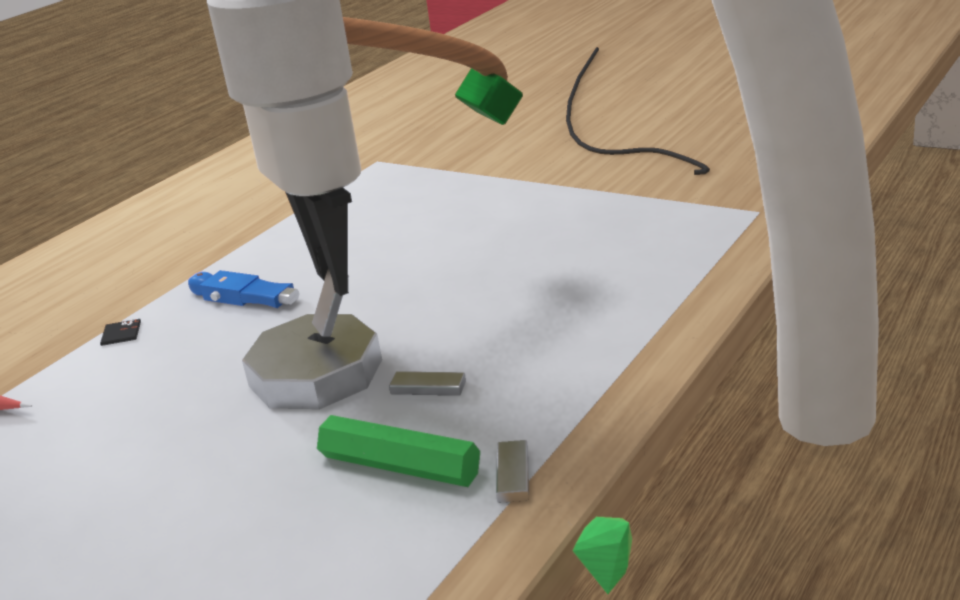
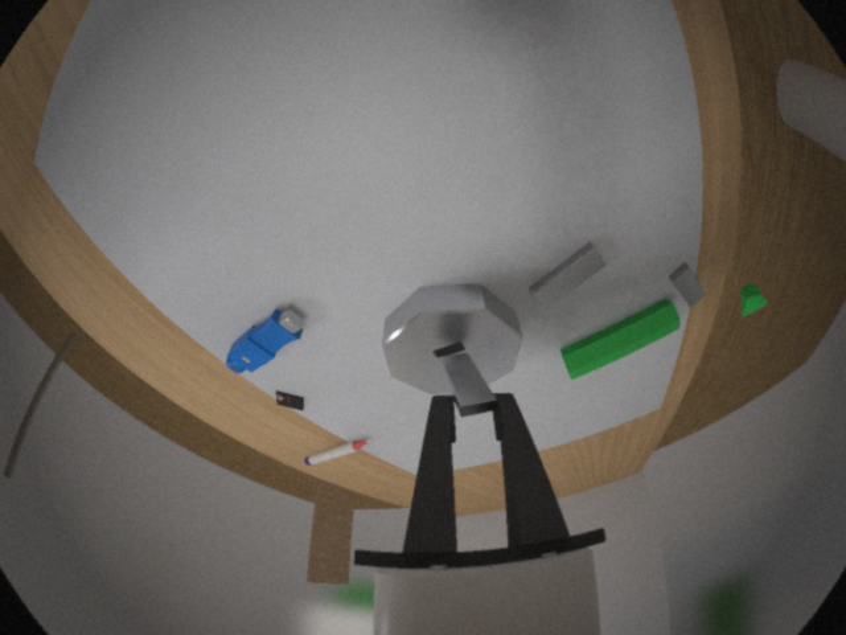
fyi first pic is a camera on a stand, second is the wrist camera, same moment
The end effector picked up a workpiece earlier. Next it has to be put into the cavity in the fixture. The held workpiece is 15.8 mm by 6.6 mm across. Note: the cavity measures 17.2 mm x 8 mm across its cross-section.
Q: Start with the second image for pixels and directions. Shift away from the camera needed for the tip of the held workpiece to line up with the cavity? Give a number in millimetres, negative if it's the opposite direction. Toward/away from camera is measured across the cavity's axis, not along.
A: 0.4
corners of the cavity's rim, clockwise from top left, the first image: x=306, y=338, x=314, y=332, x=336, y=338, x=327, y=344
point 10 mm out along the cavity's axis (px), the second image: x=450, y=365
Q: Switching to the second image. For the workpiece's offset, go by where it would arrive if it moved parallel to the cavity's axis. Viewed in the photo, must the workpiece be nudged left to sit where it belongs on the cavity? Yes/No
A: Yes
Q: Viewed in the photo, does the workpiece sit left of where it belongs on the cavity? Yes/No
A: No
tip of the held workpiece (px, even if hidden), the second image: x=453, y=359
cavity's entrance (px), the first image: x=321, y=338
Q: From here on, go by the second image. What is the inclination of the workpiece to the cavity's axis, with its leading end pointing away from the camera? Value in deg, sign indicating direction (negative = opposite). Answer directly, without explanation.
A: 22
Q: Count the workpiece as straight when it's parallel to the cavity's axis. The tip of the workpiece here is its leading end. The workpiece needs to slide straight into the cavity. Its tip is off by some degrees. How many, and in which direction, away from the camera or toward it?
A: 22 degrees, away from the camera.
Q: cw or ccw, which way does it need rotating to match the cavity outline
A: ccw
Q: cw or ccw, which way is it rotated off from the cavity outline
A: cw
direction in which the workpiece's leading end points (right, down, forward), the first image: [-0.31, 0.85, 0.41]
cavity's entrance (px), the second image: x=449, y=350
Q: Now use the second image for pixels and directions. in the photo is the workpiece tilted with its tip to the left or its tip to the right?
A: left
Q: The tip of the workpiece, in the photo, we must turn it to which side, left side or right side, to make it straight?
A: right
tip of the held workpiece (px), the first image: x=321, y=329
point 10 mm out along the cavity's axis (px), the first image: x=317, y=324
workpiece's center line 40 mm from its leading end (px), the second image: x=477, y=406
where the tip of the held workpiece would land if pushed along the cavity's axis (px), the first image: x=323, y=339
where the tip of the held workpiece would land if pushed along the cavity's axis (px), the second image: x=453, y=349
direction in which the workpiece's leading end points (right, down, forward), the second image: [-0.16, -0.36, 0.92]
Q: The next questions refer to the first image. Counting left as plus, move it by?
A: 1.2 mm
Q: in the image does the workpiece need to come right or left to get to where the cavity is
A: left
